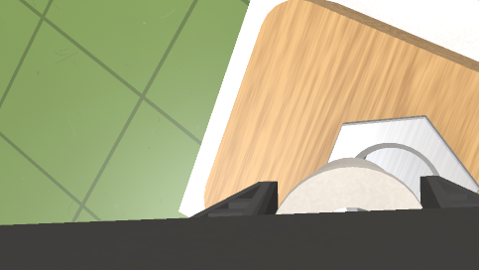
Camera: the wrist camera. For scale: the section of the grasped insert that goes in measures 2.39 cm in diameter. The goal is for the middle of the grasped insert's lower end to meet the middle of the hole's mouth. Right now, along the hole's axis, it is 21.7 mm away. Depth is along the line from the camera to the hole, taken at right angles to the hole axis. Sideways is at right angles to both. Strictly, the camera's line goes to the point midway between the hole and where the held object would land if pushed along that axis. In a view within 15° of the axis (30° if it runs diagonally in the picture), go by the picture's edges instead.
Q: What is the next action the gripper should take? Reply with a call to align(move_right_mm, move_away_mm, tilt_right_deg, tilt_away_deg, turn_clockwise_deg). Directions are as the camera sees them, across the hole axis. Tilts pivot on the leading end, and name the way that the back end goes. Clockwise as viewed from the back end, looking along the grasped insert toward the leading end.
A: align(7.5, 1.4, -15, 10, 0)

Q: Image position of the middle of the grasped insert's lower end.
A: (350, 207)

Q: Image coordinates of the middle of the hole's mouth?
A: (392, 194)

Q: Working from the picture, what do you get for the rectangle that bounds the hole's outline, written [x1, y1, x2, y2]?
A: [349, 149, 437, 238]

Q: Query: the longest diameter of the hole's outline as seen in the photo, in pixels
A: 93 px

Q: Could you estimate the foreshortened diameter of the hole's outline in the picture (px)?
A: 84 px

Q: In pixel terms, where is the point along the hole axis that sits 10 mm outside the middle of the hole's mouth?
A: (384, 209)

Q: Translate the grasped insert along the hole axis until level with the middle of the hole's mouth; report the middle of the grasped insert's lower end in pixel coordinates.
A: (372, 175)

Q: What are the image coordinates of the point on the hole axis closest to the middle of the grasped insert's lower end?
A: (373, 230)
